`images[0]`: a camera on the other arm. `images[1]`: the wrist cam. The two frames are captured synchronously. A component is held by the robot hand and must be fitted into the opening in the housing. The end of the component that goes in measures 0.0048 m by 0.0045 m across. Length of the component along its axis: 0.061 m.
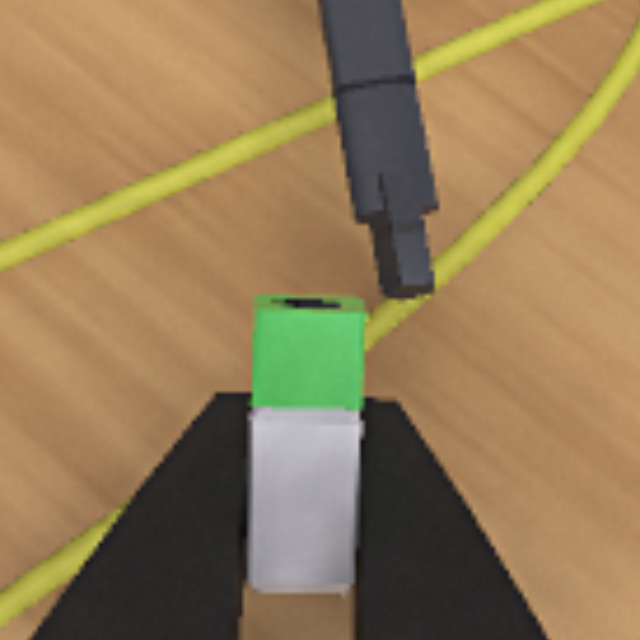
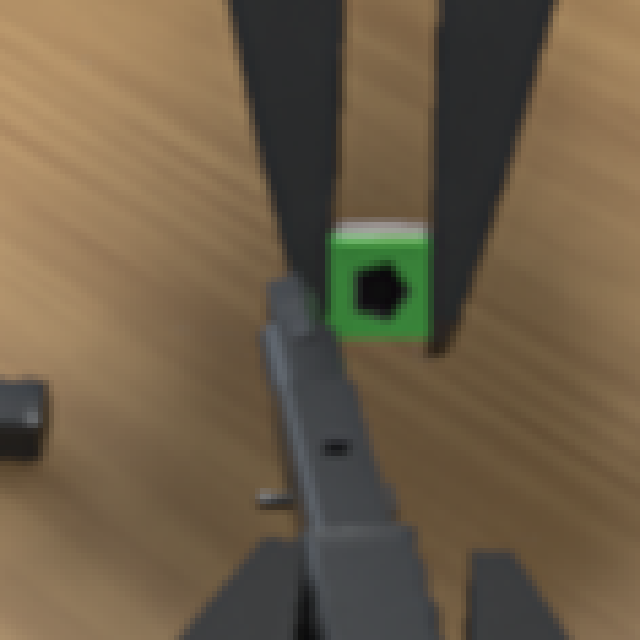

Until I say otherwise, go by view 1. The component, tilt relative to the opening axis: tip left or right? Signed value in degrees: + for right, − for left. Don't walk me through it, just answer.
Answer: 11.4
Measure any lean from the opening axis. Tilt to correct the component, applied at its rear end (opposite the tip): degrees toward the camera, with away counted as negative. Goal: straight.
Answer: 26.2°
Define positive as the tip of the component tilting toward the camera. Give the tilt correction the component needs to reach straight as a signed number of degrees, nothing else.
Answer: -26.2
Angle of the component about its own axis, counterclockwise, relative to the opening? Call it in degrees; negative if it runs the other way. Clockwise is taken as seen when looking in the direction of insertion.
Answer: -0.7
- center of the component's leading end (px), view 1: (411, 291)
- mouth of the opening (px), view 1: (309, 303)
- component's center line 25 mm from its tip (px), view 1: (362, 25)
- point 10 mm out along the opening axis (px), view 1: (314, 184)
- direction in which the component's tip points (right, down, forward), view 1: [0.17, 0.93, -0.33]
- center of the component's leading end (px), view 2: (286, 294)
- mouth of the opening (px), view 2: (379, 291)
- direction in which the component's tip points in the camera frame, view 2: [-0.19, -0.55, 0.81]
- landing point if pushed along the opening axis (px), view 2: (287, 292)
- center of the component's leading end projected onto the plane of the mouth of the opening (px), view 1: (410, 306)
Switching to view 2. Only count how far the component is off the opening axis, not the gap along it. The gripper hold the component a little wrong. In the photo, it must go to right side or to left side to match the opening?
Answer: Right side
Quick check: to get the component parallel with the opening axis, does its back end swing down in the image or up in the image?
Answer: up
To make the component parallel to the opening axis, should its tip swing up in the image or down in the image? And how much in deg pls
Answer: down, 26.3°
